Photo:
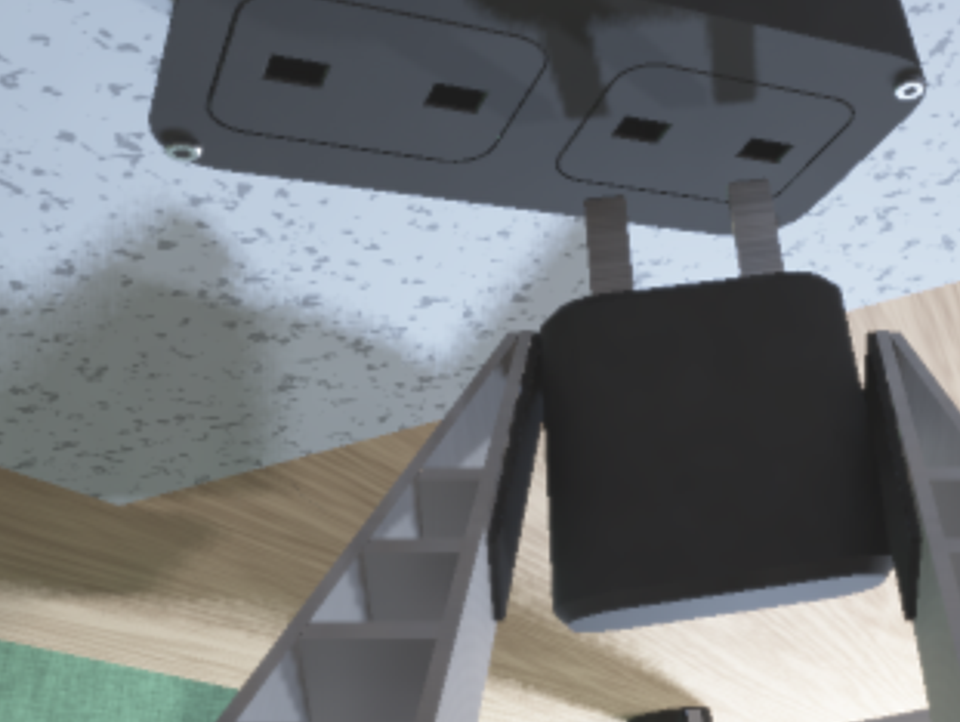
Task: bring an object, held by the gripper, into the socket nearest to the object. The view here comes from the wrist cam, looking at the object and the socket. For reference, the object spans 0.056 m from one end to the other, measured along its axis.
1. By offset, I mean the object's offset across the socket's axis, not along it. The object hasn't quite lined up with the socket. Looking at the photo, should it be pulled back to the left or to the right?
It should be pulled back to the right.
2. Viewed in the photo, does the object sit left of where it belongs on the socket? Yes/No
Yes
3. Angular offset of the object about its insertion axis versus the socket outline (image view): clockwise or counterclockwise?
counterclockwise
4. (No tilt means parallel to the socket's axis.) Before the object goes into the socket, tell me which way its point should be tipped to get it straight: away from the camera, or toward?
Away
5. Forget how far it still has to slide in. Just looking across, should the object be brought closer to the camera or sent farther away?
closer
